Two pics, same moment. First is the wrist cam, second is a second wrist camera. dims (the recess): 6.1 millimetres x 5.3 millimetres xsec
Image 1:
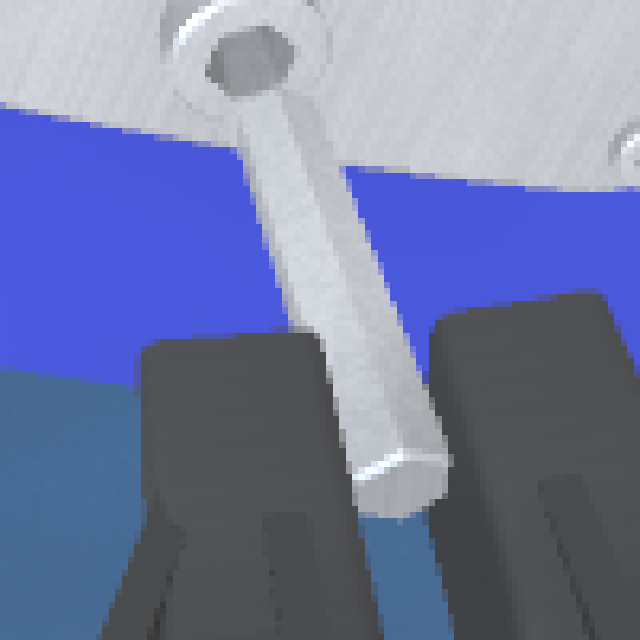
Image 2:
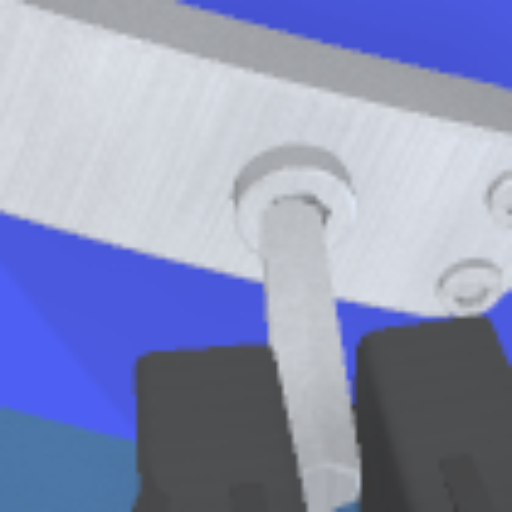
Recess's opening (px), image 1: [251, 61]
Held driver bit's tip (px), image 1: [274, 118]
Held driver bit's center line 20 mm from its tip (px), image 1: [347, 333]
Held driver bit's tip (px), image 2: [289, 221]
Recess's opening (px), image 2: [295, 218]
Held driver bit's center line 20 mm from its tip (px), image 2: [308, 376]
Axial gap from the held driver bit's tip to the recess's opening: 3.4 mm
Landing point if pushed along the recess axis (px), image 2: [286, 198]
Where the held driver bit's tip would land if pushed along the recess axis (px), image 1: [264, 87]
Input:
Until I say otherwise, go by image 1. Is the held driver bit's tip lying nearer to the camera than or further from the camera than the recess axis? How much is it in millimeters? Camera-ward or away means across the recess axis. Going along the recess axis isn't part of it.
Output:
2.3 mm further
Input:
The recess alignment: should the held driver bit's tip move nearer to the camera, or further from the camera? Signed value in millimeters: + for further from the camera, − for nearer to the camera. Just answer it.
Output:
-2.3
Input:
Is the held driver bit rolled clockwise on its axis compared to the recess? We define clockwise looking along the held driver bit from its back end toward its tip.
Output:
No
